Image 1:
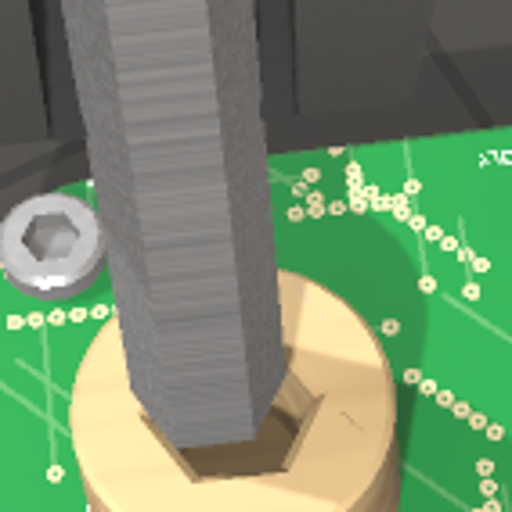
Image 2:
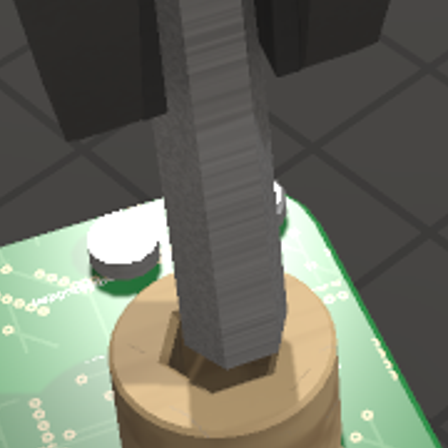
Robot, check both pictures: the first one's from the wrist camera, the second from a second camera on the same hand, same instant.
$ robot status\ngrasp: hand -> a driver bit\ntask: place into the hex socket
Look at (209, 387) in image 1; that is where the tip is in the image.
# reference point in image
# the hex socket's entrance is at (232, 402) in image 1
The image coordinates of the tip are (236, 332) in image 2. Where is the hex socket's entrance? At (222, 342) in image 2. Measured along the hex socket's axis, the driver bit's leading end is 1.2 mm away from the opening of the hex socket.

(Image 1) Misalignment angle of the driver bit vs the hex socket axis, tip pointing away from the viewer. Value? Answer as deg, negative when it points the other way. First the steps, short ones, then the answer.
Tip at (209, 387)
30 mm back along its center line: (172, 113)
If it were straight, that would be at (164, 102)
The difference has a component of 11.6 px toward the viewer
At about 17.63 px/mm, that's 11.6 / 17.63 = 0.7 mm
Its back end leans asin(0.7 / 30) = 1° that way, so its tip points away from the viewer
Final answer: 1
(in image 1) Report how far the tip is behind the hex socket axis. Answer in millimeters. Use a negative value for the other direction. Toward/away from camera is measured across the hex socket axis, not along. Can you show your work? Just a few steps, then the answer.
Image 1: tip at (209, 387), hex socket at (232, 402)
Image 2: tip at (236, 332), hex socket at (222, 342)
Let g be the gap along the axis, d the offset away from image 1's camera, and s the offset to the right in image 1
s ≈ -1.1 mm
In image 1 it looks 1.0 mm out along the axis: 0.45 g + 0.89 d + 0.01 s = 1.0
In image 2 it looks 0.7 mm out along the axis: 0.66 g - 0.72 d - 0.22 s = 0.7
Solving: g = 1.2 mm, d = 0.5 mm
Final answer: 0.5
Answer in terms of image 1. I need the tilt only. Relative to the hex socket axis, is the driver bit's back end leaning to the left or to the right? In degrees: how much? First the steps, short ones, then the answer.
Tip at (209, 387)
30 mm back along its center line: (172, 113)
If it were straight, that would be at (164, 102)
The difference has a component of 6.2 px to the right
At about 20.95 px/mm, that's 6.2 / 20.95 = 0.3 mm
Its back end leans asin(0.3 / 30) = 1° that way, so its tip points to the left
Final answer: 1° right
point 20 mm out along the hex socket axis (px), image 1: (206, 224)
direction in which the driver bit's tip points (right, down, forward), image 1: [0.04, 0.56, 0.83]
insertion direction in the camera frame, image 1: [0.05, 0.58, 0.81]
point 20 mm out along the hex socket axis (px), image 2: (203, 162)
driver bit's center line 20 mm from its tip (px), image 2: (214, 146)
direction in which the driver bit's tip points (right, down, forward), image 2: [0.07, 0.78, 0.62]
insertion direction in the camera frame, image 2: [0.05, 0.77, 0.63]
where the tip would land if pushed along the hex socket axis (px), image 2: (237, 342)
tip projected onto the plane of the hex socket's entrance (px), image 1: (210, 397)
